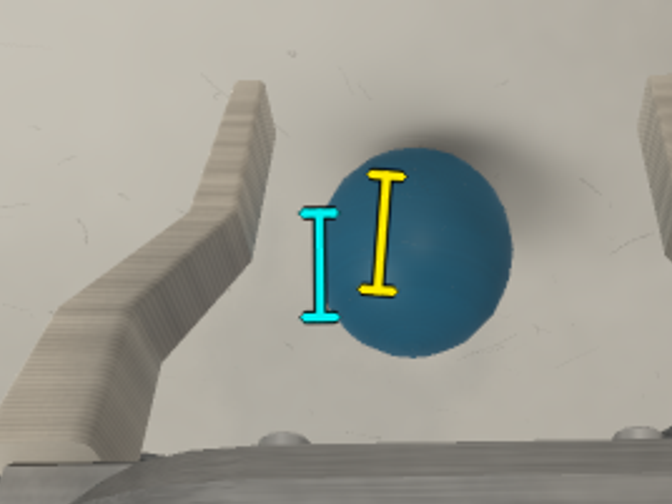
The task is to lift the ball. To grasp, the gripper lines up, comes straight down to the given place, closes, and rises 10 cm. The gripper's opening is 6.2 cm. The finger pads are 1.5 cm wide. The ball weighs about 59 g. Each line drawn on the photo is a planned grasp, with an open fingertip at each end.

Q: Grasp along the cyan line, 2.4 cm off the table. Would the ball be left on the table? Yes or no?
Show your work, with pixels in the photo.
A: Open fingertips: (320, 317) and (319, 213)
Way in: a finger hits the ball at (337, 281).
Answer: Yes
